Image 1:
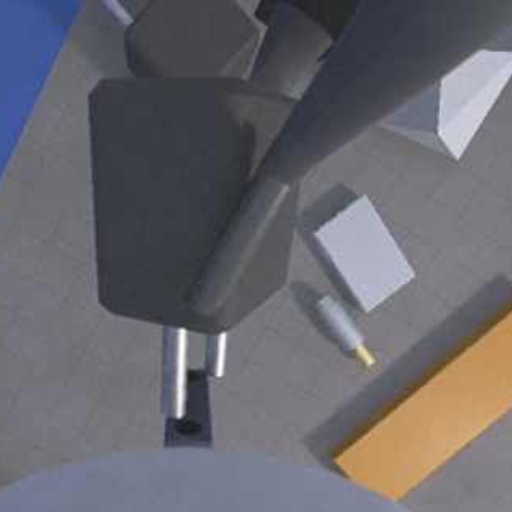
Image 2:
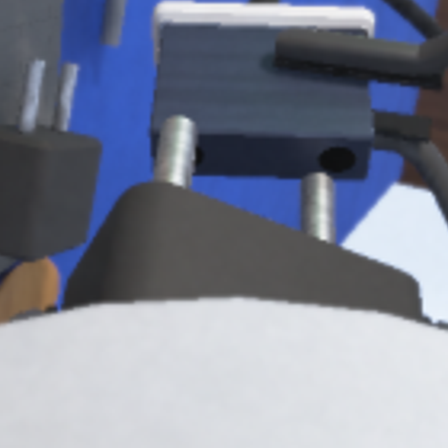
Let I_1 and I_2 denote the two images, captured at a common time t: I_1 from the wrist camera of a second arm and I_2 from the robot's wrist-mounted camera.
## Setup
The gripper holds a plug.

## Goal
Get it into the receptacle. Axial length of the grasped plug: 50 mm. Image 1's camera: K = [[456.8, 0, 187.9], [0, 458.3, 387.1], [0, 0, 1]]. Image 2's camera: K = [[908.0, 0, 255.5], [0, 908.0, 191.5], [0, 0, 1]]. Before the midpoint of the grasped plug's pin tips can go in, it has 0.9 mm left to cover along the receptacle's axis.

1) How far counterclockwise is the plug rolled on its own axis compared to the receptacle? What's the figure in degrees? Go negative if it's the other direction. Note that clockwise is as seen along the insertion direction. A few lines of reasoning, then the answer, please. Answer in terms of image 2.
Across its tip, its midline runs from [163, 120] to [331, 188]
Matched to the receptacle, that would run from [156, 150] to [344, 160]
So it's rolled about 26° clockwise
Answer: -26
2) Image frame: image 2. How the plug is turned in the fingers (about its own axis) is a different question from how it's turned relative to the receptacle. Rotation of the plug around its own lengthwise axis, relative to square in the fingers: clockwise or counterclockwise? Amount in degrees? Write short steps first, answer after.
Across its tip, its midline runs from [163, 120] to [331, 188]
Square in the fingers, that would run from [156, 150] to [344, 160]
So it's rolled about 26° clockwise
Answer: 26° clockwise
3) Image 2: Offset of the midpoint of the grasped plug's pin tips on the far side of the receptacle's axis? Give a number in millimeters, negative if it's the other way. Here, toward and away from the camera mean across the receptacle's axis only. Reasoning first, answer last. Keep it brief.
Image 2: tip at [250, 155], receptacle at [260, 157]
Image 1: tip at [195, 392], receptacle at [188, 400]
Let g be the gap along the axis, d the offset away from image 2's camera, and s the offset to the right in image 2
s ≈ -1.3 mm
In image 2 it looks -0.2 mm out along the axis: 0.73 g + 0.68 d + 0.01 s = -0.2
In image 1 it looks 1.3 mm across the axis (right is positive): -1.0 d + 0.02 s = 1.3
Solving: g = 1.0 mm, d = -1.3 mm
Answer: -1.3
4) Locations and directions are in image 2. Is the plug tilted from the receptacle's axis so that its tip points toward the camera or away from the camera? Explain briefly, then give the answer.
If it were straight, the plug would be seen about 47° from end-on
It's seen about 45° from end-on
Its tail end leans 47 - 45 = 2° toward the camera, so its tip points away from the camera
Answer: Away
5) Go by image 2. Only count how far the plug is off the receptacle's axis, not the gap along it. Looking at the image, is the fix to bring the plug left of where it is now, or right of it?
The fix is to bring it right.
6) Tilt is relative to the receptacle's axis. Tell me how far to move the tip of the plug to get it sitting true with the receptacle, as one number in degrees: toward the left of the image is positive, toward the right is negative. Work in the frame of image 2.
2°
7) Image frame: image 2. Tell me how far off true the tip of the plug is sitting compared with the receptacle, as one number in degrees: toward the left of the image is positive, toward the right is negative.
-2°
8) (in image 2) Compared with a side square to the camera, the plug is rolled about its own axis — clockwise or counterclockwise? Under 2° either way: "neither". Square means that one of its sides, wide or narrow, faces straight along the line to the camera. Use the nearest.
Clockwise
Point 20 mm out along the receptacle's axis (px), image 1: [189, 301]
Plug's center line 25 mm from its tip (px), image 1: [202, 264]
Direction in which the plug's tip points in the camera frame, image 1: [-0.04, 0.88, 0.47]
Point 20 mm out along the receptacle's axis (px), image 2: [259, 290]
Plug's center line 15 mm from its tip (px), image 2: [244, 250]
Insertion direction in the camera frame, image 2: [0.01, -0.76, 0.65]
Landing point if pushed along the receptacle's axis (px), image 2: [250, 150]
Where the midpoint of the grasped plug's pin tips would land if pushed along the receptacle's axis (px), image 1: [195, 396]
